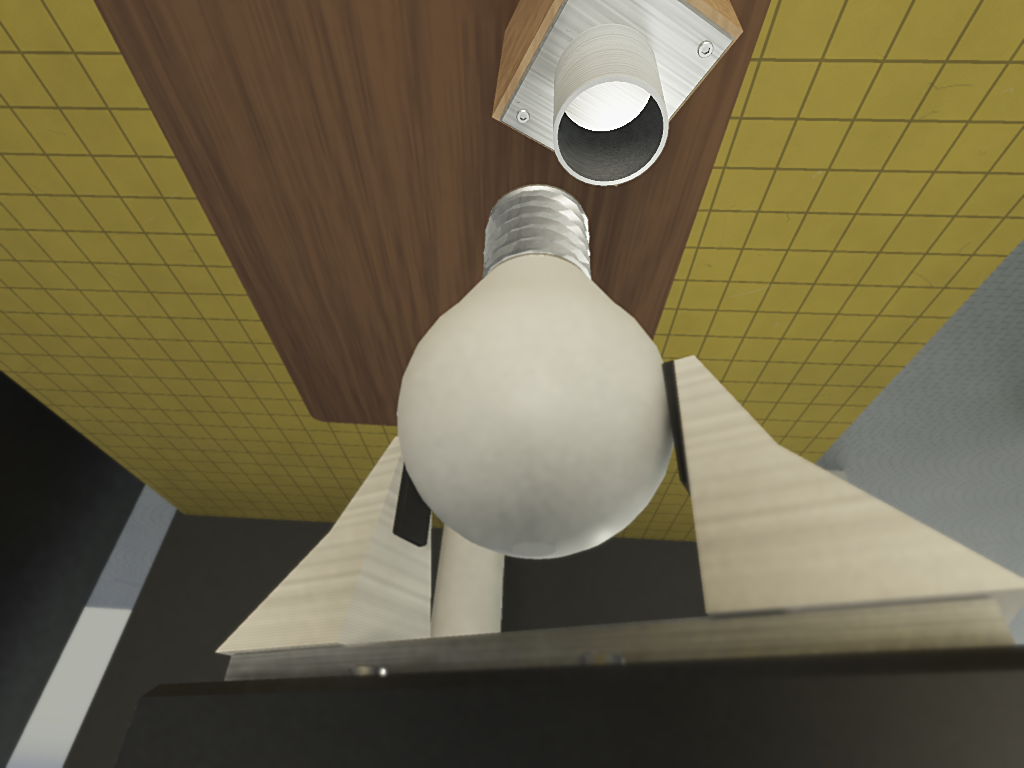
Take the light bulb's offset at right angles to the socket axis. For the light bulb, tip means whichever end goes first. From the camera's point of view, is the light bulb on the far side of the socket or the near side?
The far side
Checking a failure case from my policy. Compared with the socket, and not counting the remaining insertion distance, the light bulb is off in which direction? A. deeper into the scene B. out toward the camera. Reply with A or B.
A
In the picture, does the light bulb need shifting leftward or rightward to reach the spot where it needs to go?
It needs shifting rightward.
